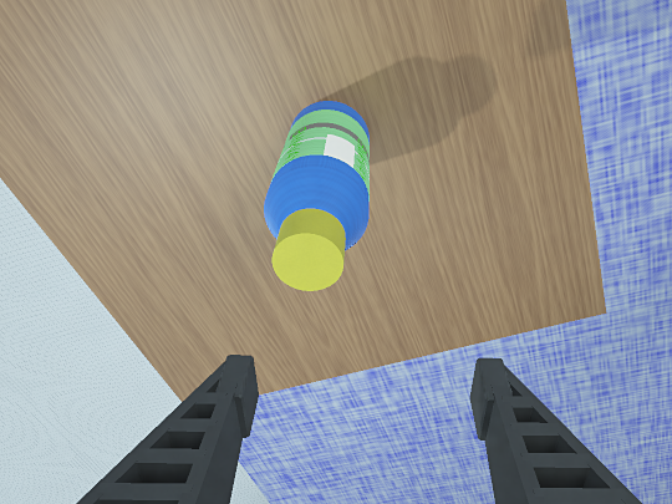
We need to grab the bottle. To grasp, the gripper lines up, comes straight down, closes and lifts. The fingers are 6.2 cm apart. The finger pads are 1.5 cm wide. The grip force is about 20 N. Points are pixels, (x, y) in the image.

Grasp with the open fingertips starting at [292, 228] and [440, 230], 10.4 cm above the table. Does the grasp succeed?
No.
